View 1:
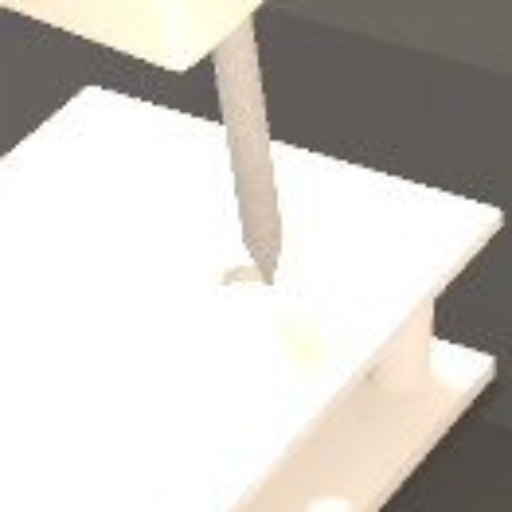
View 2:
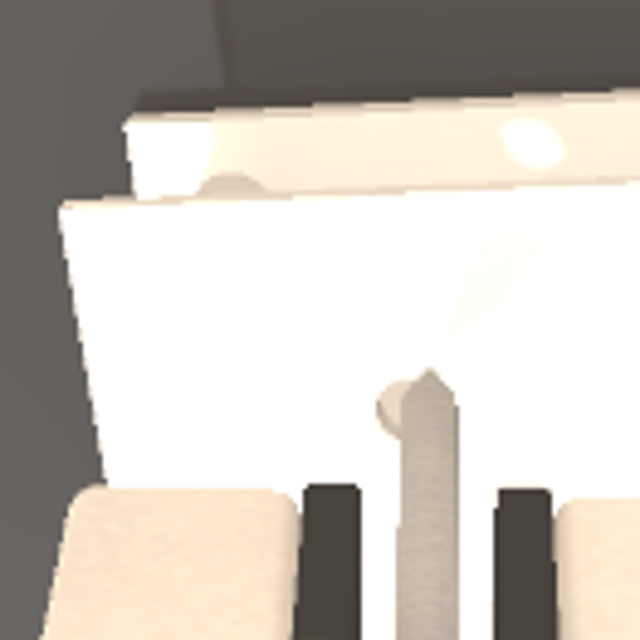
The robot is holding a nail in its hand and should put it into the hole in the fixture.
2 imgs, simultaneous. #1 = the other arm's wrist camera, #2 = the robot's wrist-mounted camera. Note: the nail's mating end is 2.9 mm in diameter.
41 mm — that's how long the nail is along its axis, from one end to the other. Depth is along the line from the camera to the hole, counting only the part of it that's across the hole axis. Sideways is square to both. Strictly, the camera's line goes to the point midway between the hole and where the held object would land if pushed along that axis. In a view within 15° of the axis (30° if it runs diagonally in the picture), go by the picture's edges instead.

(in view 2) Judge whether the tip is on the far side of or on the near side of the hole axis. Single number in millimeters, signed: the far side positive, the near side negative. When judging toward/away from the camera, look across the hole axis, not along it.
-3.4
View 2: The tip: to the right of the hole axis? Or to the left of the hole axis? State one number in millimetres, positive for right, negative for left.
0.0
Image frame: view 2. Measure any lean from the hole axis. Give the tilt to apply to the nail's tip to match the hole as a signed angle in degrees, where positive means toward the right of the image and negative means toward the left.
+9.9°
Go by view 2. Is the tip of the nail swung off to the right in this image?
No.
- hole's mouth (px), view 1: (247, 275)
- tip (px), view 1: (270, 284)
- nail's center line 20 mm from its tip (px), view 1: (236, 66)
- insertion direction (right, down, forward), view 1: [0.03, 0.85, 0.52]
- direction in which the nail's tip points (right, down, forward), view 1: [0.16, 0.77, 0.62]
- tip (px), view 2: (429, 370)
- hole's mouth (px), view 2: (408, 413)
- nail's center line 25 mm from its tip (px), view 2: (426, 593)
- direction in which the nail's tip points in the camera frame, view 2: [-0.02, -0.53, 0.85]
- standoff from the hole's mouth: 1.3 mm
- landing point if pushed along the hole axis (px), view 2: (434, 361)
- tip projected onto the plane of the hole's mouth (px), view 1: (270, 299)
